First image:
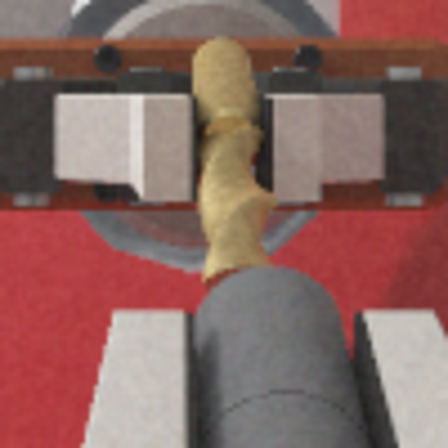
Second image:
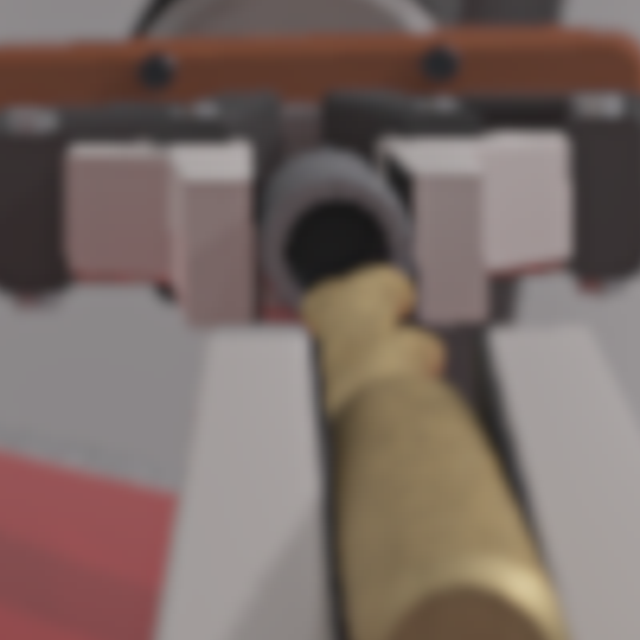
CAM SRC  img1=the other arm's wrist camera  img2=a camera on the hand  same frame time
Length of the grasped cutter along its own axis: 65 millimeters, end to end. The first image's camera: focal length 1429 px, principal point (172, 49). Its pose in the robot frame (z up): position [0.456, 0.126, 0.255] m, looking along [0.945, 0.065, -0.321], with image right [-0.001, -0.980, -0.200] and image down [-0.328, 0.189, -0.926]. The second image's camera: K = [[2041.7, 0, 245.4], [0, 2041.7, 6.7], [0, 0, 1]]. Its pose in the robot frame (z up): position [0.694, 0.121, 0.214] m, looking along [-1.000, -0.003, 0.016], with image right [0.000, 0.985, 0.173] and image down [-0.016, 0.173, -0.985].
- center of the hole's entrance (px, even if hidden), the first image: (267, 330)
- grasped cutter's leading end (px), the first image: (248, 285)
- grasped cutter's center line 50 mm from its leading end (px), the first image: (225, 101)
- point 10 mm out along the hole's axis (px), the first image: (260, 268)
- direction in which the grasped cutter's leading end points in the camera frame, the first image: [0.00, 0.27, -0.96]
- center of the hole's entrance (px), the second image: (337, 251)
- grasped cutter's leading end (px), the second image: (358, 304)
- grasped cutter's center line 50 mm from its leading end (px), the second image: (428, 535)
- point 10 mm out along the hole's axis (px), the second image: (344, 269)
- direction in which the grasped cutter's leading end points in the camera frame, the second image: [0.00, -0.05, 1.00]
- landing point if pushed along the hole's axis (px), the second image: (349, 281)
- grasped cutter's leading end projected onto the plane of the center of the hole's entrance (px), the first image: (256, 356)

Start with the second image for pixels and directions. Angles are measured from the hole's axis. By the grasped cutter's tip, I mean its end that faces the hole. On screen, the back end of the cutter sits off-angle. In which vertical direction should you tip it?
Up

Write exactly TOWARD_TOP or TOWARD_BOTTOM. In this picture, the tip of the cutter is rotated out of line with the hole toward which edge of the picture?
TOWARD_TOP

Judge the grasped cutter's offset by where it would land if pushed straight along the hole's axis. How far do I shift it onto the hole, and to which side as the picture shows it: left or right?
0.9 mm to the left

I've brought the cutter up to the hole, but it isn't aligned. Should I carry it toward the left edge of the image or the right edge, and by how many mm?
The left edge, 0.9 mm

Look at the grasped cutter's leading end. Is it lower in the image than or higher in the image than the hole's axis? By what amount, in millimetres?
lower, 2.1 mm

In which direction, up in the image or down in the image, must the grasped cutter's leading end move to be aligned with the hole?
up

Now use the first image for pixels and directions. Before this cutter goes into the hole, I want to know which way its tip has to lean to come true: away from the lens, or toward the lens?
Away from the lens
